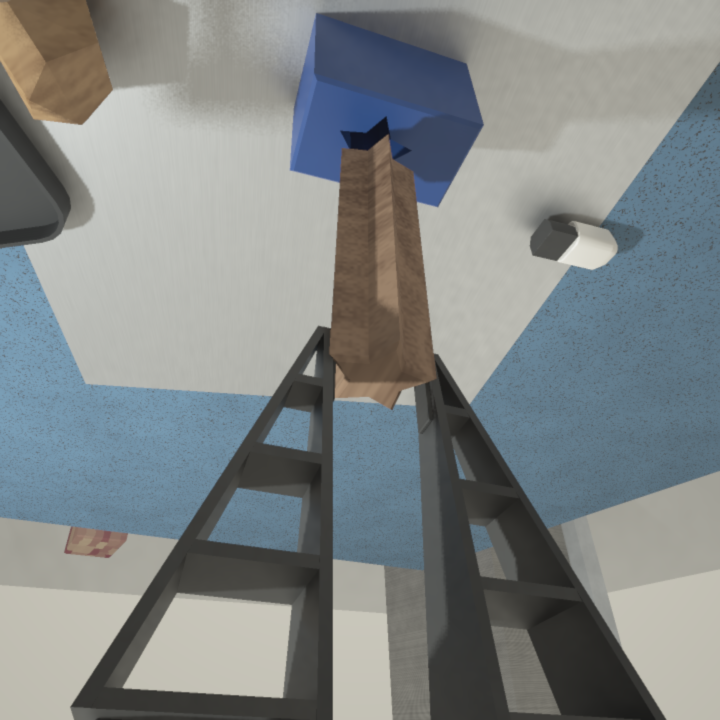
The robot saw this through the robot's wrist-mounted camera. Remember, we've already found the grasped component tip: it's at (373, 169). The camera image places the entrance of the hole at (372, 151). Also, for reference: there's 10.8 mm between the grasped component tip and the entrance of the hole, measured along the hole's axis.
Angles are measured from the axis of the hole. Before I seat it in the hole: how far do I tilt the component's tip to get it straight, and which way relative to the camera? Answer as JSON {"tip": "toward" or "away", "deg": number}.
{"tip": "toward", "deg": 7}

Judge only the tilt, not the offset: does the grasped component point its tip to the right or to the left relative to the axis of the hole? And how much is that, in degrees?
right, 2°

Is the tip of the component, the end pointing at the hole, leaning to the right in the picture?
Yes

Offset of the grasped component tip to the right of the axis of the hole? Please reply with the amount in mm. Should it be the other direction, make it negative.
0

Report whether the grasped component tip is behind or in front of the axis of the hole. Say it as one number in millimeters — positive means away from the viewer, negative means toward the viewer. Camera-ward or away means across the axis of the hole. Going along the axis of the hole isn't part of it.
0

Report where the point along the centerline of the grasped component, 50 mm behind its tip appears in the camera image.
(375, 252)

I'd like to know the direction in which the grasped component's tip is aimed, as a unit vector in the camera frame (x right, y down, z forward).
[0.01, -0.76, 0.65]

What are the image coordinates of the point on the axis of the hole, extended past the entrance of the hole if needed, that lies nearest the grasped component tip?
(374, 169)

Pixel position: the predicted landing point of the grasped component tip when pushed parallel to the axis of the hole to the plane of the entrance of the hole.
(372, 151)
